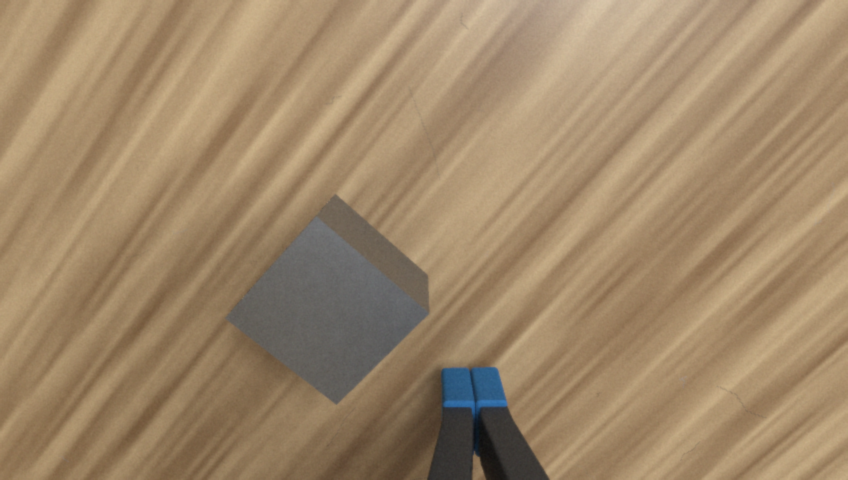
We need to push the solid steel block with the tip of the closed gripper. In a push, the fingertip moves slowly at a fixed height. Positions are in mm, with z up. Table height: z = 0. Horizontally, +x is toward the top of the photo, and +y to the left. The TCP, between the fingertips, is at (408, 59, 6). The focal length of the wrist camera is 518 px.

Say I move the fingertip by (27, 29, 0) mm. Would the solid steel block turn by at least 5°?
No

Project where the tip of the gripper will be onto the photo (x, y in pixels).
(362, 302)
